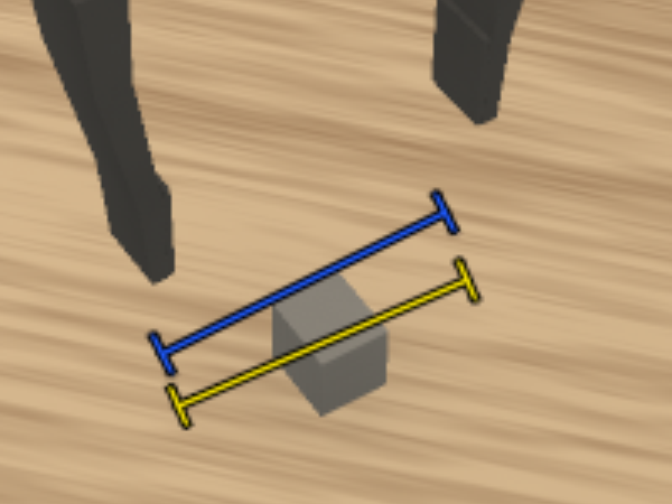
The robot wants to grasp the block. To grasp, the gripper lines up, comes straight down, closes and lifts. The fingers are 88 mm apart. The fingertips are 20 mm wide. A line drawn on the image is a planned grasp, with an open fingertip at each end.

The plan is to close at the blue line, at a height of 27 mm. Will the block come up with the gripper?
No
